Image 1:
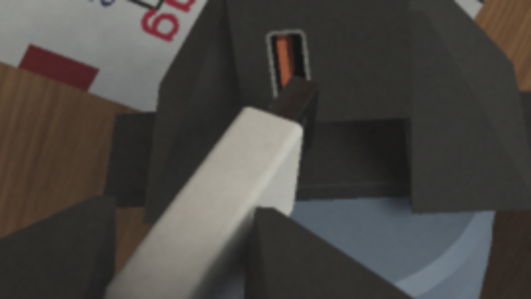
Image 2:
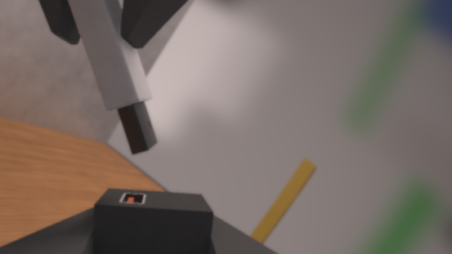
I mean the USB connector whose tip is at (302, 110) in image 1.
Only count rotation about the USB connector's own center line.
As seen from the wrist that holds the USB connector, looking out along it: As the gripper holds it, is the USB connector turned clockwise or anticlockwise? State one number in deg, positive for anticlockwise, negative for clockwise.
3

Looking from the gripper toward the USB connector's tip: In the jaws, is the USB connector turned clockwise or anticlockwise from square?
Anticlockwise
